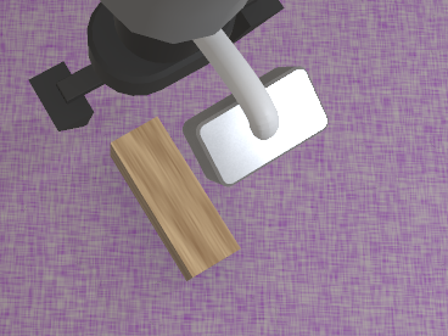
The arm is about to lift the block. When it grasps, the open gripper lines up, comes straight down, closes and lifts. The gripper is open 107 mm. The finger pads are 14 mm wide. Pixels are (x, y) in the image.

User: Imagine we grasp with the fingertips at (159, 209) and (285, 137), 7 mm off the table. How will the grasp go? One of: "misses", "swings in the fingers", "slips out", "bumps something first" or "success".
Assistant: bumps something first
